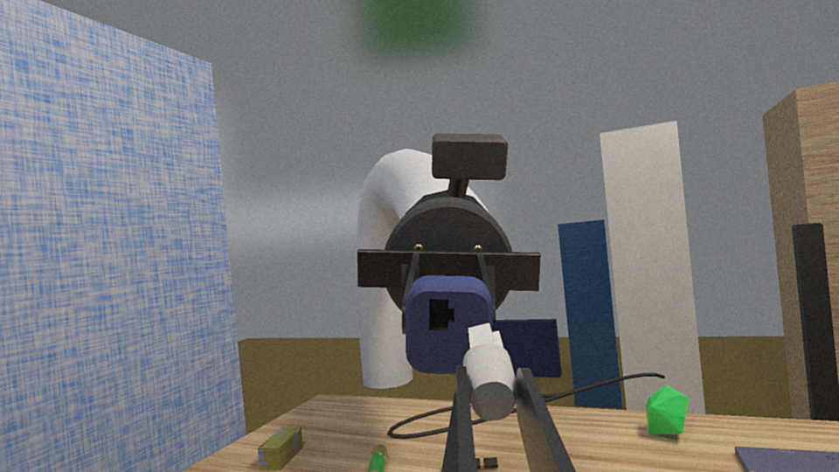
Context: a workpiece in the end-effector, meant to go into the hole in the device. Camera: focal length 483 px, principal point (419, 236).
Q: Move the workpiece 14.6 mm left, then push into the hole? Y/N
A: No. Swing the workpiece's back end 2° closer to the camera, pivoting on its tip. Turn it 17° clockwise, as seen from its back end. Then make that move, and guide it straight in.
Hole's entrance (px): (438, 315)
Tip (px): (483, 342)
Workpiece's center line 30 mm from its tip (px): (491, 392)
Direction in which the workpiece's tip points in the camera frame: [0.06, -0.22, 0.97]
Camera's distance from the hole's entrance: 18.2 cm
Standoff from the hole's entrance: 27.0 mm
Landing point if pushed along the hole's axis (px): (478, 313)
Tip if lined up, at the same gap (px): (437, 343)
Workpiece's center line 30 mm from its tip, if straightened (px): (492, 388)
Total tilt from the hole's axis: 2°
